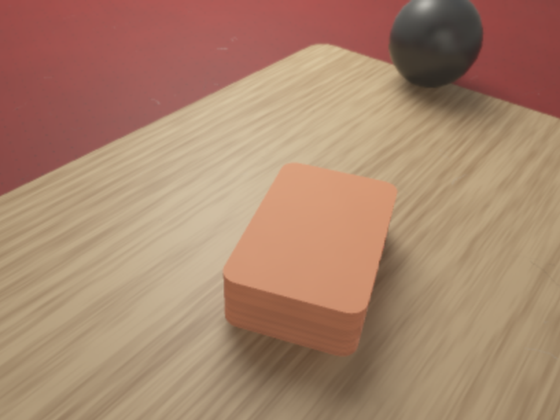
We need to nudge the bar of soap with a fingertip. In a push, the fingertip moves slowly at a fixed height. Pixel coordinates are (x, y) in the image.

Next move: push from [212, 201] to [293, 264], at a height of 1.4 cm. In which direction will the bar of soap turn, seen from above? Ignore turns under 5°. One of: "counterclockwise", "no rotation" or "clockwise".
counterclockwise
